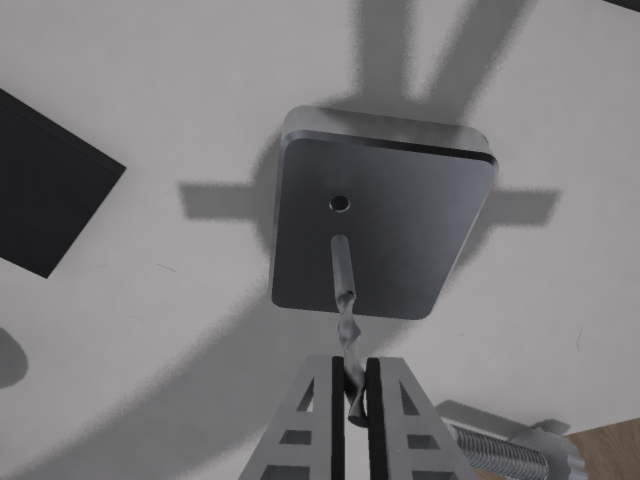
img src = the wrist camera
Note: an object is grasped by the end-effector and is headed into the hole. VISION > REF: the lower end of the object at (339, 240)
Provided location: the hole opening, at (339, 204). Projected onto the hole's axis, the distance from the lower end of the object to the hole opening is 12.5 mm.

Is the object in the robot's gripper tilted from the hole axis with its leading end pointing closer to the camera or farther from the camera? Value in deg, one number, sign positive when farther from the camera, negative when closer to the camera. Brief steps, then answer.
If it were straight, the object would be seen about 41° from end-on
It's seen about 31° from end-on
Its tail end leans 41 - 31 = 10° closer to the camera, so its leading end points farther from the camera
Final answer: 10
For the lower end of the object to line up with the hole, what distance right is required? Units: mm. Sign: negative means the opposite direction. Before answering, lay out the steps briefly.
Leading end at (339, 240), hole at (339, 204)
Gap along the axis ≈ 12.5 mm
Pushed straight in, it lands at (338, 217)
Its miss has a component of 1.8 px left
Scale that way ≈ 2.95 px/mm
Offset = 1.8 / 2.95 = 0.6 mm
Final answer: 0.6
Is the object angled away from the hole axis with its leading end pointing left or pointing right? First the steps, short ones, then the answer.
Leading end at (339, 240)
50 mm back along its center line: (352, 356)
If it were straight, that would be at (344, 381)
The difference has a component of 8.4 px right
At about 4.38 px/mm, that's 8.4 / 4.38 = 1.9 mm
Its tail end leans asin(1.9 / 50) = 2° that way, so its leading end points left
Final answer: left
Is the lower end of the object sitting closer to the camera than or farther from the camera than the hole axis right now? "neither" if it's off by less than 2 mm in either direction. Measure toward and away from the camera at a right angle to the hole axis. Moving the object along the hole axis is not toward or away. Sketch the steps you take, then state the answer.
Leading end at (339, 240), hole at (339, 204)
Gap along the axis ≈ 12.5 mm
Pushed straight in, it lands at (338, 217)
Its miss has a component of 12.8 px farther from the camera
Scale that way ≈ 2.35 px/mm
Offset = 12.8 / 2.35 = 5.4 mm
Final answer: farther
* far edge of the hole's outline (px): (340, 211)
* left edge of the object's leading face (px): (332, 241)
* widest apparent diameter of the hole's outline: 18 px
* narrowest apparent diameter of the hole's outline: 15 px
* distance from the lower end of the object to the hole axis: 5.5 mm
